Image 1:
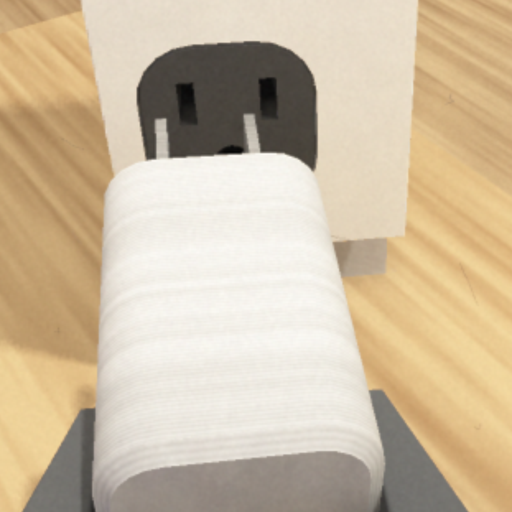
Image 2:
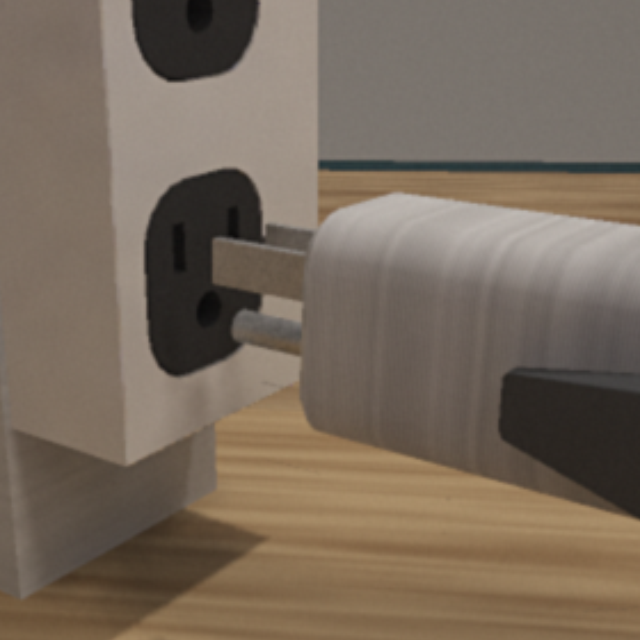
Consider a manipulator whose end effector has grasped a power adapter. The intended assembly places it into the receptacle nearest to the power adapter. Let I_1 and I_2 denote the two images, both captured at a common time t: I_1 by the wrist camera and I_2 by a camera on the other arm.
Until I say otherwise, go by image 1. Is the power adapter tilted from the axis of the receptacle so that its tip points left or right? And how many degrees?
Left, 2°

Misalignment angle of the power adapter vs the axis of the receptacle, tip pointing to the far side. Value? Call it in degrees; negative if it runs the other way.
-1
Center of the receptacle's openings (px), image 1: (230, 129)
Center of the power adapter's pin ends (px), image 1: (207, 162)
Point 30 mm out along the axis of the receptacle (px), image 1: (238, 248)
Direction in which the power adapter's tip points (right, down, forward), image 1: [-0.15, -0.65, 0.74]
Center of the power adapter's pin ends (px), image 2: (239, 286)
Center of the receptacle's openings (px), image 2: (207, 272)
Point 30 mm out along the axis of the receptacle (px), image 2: (378, 305)
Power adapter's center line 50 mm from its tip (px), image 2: (577, 355)
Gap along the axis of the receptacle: 9.0 mm
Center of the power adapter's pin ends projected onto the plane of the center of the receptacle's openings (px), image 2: (192, 276)
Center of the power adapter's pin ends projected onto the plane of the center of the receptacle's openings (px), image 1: (206, 130)

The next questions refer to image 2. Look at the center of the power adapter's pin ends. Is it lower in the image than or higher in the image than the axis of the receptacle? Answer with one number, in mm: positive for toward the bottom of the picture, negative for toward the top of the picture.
1.0
